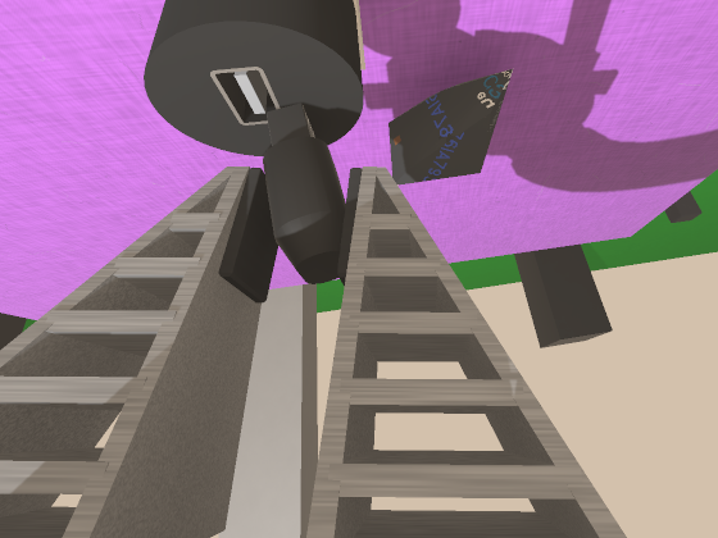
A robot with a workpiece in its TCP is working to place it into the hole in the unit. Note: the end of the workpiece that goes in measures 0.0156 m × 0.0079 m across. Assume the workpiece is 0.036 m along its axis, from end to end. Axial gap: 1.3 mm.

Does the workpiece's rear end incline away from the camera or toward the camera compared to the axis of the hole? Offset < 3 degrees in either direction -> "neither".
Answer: toward
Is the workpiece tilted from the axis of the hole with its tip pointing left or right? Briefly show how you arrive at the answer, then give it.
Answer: Tip at (293, 129)
30 mm back along its center line: (318, 241)
If it were straight, that would be at (290, 252)
The difference has a component of 26.5 px right
At about 5.31 px/mm, that's 26.5 / 5.31 = 5.0 mm
Its rear end leans asin(5.0 / 30) = 10° that way, so its tip points left
=> left
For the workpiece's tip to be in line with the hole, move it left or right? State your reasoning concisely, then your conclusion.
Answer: Tip at (293, 129), hole at (250, 98)
Gap along the axis ≈ 1.3 mm
Pushed straight in, it lands at (293, 124)
Its miss has a component of 44.8 px right
Scale that way ≈ 4.74 px/mm
Offset = 44.8 / 4.74 = 9.5 mm
=> left
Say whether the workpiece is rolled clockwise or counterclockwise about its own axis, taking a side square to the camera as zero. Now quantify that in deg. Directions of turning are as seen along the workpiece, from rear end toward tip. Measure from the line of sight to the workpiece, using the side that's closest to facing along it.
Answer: 8 degrees counterclockwise
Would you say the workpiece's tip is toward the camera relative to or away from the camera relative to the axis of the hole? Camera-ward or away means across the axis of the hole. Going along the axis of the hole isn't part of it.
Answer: away
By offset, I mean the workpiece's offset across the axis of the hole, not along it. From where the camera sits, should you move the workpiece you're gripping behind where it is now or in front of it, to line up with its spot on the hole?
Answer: In front
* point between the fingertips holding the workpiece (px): (316, 189)
